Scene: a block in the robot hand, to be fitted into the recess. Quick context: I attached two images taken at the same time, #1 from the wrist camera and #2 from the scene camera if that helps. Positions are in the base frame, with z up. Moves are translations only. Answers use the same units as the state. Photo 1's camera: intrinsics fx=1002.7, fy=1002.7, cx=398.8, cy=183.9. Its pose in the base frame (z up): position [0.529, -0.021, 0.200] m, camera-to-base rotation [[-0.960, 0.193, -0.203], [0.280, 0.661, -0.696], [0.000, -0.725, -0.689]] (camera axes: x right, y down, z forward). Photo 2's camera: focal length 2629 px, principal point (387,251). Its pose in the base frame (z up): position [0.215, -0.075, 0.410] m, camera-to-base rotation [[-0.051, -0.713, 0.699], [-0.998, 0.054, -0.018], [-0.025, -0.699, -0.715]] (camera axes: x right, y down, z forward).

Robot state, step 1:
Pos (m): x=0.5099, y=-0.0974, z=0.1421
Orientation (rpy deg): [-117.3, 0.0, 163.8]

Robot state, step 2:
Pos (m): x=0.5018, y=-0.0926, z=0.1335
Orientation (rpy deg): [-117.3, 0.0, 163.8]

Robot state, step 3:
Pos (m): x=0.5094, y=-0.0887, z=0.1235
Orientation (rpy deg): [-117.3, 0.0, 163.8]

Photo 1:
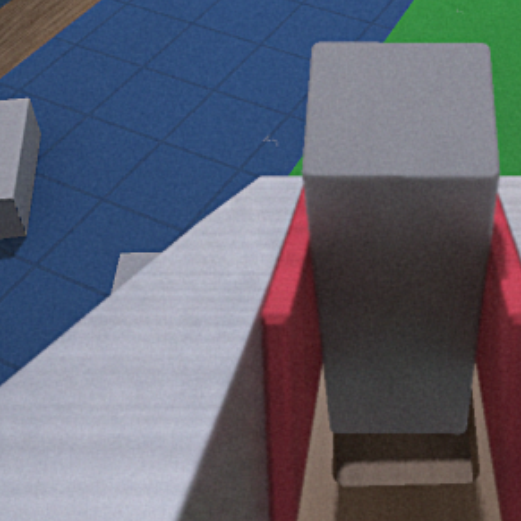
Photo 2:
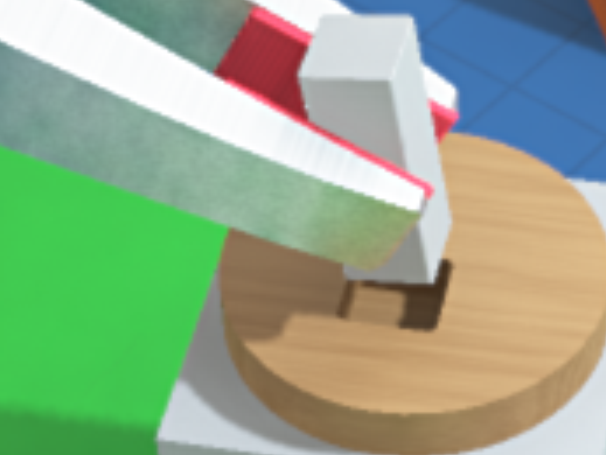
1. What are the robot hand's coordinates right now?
x=0.5094, y=-0.0887, z=0.1235

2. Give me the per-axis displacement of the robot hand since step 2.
x=0.0076, y=0.0039, z=-0.0100
